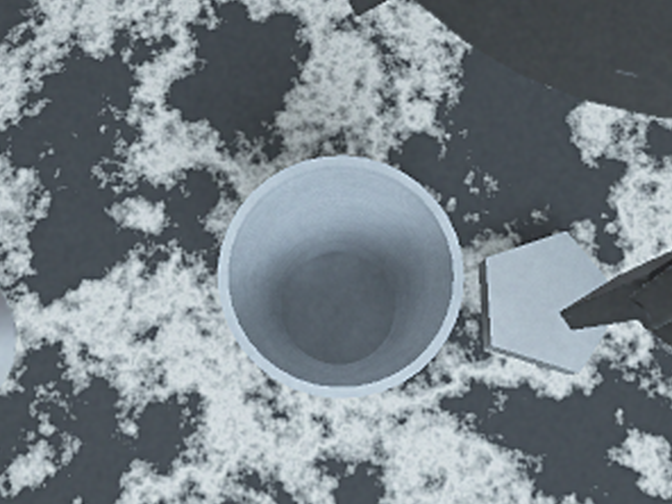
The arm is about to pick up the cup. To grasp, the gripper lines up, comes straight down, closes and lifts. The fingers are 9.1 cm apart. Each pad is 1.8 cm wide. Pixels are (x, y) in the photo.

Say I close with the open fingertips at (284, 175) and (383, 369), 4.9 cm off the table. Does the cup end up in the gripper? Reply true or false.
false
